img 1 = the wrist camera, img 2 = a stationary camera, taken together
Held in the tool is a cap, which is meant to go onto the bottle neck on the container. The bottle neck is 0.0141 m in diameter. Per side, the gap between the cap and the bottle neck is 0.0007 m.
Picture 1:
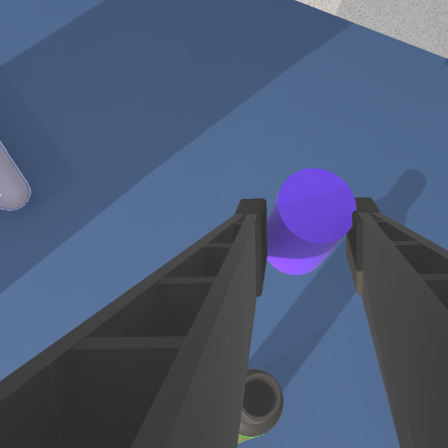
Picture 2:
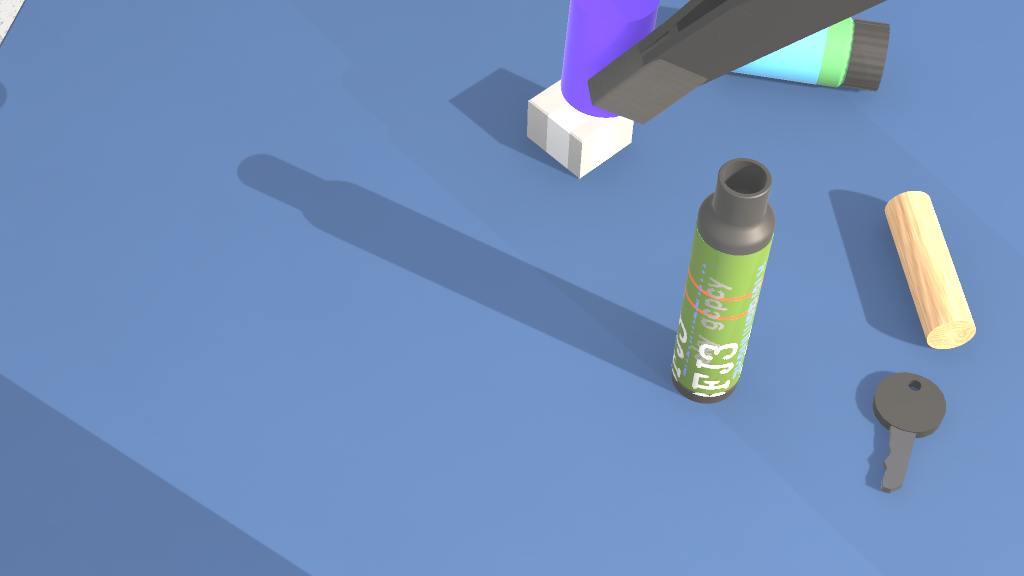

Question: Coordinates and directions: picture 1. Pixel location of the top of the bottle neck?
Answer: [259, 396]

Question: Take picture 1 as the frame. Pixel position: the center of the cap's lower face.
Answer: [294, 241]

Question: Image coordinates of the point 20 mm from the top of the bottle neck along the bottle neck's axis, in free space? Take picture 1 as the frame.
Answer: [268, 388]

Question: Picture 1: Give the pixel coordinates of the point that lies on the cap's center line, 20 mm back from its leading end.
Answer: [308, 218]

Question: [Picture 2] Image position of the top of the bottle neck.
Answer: [745, 177]

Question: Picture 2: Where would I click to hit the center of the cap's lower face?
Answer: [601, 89]

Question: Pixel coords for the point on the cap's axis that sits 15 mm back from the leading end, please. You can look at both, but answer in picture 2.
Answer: [608, 42]

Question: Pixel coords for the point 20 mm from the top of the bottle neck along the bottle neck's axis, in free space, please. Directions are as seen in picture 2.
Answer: [756, 124]

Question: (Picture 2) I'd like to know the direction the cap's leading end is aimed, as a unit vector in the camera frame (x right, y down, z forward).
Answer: [-0.06, 0.62, 0.78]

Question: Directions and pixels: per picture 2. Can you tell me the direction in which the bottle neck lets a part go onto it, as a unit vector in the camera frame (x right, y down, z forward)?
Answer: [-0.01, 0.61, 0.79]

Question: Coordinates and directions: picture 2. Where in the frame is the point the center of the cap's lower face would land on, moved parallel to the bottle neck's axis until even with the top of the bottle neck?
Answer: [594, 178]

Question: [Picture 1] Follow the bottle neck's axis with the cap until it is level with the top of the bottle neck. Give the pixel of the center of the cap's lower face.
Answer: [277, 274]

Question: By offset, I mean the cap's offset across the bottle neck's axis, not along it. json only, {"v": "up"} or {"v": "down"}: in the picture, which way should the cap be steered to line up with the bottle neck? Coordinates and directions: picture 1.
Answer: {"v": "down"}
